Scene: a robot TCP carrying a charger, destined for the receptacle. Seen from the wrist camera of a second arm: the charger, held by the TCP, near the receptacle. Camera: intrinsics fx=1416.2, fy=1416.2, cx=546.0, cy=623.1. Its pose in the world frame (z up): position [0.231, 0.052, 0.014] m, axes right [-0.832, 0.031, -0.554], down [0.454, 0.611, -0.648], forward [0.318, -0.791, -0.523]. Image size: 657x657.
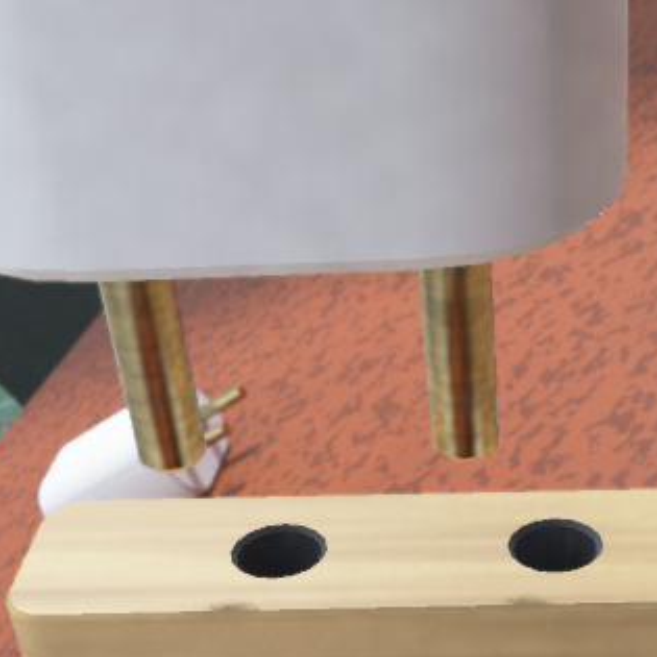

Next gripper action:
Shift the charger 5.8 mm to the right. Then push it straight in.

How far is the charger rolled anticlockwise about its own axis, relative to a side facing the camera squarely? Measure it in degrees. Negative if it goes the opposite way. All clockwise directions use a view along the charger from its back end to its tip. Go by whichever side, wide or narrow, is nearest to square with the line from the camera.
-10

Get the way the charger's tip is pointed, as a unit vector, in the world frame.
[0.53, 0.02, -0.85]

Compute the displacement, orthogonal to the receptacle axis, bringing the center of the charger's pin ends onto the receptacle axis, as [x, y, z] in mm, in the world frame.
[-4.8, -0.5, -3.1]

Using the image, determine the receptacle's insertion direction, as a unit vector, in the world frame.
[0.55, 0.00, -0.84]
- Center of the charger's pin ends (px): [320, 453]
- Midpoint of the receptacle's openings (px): [417, 547]
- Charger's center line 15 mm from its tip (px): [289, 230]
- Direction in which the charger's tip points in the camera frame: [0.03, 0.80, 0.60]
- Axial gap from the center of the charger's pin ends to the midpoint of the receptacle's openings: 7.9 mm
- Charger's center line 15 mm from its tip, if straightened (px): [293, 232]
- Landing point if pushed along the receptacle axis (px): [333, 554]
